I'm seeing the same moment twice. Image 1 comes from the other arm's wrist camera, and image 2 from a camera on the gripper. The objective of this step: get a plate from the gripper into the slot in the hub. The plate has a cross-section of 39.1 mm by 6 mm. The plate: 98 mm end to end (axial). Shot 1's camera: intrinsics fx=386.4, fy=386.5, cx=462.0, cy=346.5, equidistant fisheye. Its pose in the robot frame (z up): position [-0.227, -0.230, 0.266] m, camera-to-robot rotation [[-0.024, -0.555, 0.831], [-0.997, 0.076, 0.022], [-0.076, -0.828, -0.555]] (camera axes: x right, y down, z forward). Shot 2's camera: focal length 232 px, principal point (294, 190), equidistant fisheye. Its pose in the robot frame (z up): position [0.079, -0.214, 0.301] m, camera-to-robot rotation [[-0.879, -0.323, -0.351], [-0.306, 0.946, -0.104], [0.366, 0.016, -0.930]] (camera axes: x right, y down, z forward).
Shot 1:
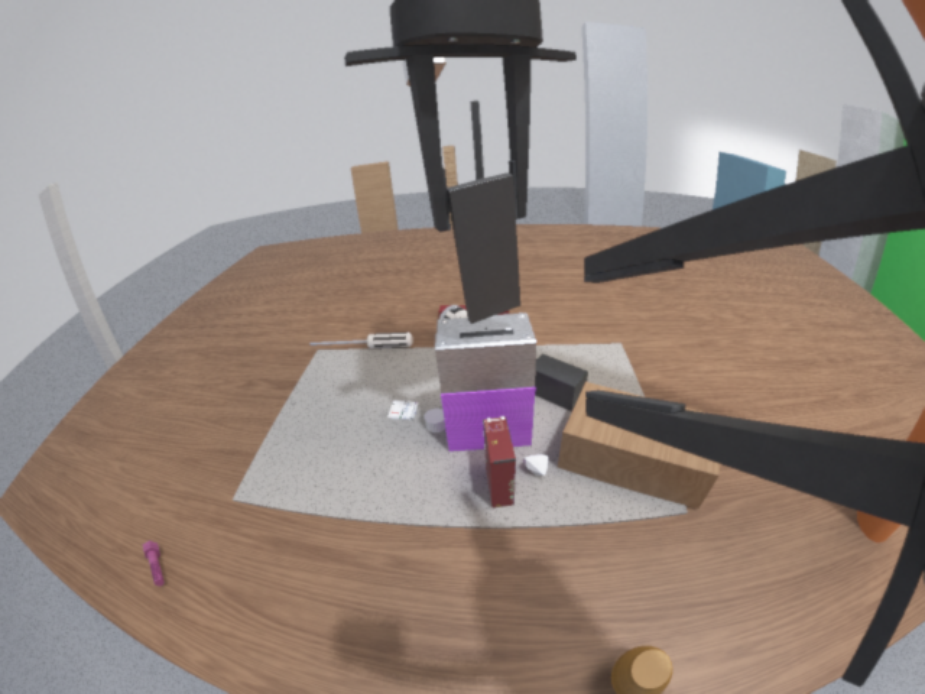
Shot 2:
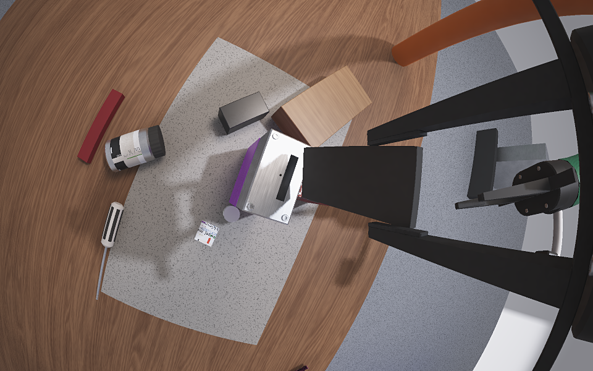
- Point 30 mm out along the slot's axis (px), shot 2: (301, 176)
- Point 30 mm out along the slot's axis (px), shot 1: (484, 297)

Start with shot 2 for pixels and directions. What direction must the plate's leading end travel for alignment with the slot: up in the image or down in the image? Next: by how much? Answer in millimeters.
Down, 3 mm

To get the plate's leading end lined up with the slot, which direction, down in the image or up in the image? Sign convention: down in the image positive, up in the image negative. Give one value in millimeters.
3
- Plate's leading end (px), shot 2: (305, 172)
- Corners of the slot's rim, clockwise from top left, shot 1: (459, 332), (513, 328), (514, 334), (459, 338)
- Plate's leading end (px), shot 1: (494, 312)
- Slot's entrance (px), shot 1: (486, 333)
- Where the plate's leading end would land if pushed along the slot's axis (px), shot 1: (495, 337)
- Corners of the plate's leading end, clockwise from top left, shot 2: (303, 147), (309, 147), (307, 196), (301, 197)

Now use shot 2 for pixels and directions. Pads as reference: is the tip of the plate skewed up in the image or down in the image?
Up

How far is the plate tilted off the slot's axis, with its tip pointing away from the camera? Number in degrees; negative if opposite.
-8

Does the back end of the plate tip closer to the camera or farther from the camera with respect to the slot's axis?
Farther
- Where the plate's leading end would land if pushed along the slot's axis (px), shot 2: (296, 173)

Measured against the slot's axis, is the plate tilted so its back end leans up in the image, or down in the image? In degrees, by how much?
Down, 8°

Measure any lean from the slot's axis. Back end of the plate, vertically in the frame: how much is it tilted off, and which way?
8°, down
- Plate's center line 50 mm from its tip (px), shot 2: (349, 178)

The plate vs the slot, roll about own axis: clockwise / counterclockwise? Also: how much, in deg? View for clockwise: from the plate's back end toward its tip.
Counterclockwise, 20°

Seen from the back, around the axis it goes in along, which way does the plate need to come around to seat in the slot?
Clockwise

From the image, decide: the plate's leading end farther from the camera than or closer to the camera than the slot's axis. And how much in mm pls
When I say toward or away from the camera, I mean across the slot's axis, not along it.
Farther, 8 mm

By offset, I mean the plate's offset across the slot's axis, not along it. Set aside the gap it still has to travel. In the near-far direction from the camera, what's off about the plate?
It's too far from the camera.
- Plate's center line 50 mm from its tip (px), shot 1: (488, 252)
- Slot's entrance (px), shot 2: (287, 177)
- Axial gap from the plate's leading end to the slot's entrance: 20 mm
